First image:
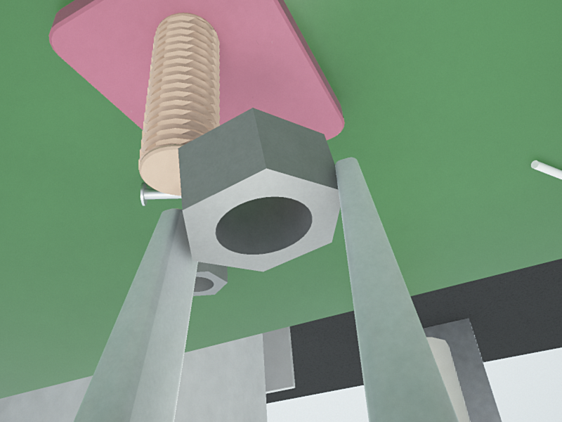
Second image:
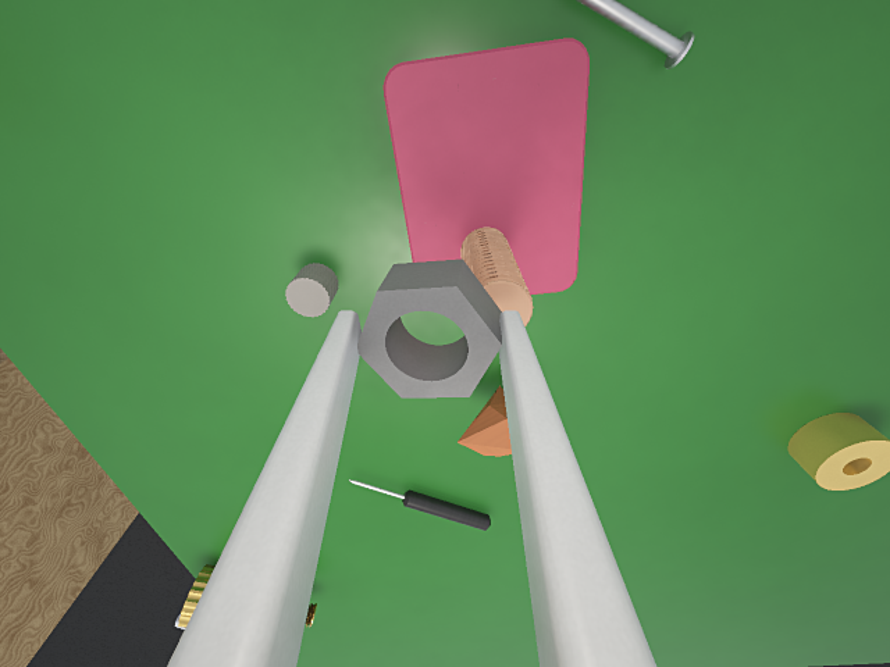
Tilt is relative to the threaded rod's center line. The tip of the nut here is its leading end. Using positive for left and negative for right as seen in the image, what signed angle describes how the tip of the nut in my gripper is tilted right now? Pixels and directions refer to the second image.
-6.8°
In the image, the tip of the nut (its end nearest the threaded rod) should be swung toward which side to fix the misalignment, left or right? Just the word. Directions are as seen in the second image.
left
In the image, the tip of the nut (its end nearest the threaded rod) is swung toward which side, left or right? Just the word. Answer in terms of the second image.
right
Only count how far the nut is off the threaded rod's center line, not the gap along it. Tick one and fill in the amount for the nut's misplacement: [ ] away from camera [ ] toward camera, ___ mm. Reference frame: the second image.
Toward camera, 3.6 mm
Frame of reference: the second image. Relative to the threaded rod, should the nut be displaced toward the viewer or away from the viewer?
Away from the viewer
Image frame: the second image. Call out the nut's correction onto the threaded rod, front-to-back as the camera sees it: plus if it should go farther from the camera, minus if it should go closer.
+3.6 mm
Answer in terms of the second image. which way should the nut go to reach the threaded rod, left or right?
right
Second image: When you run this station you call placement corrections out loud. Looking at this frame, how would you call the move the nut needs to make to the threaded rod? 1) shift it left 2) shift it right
2
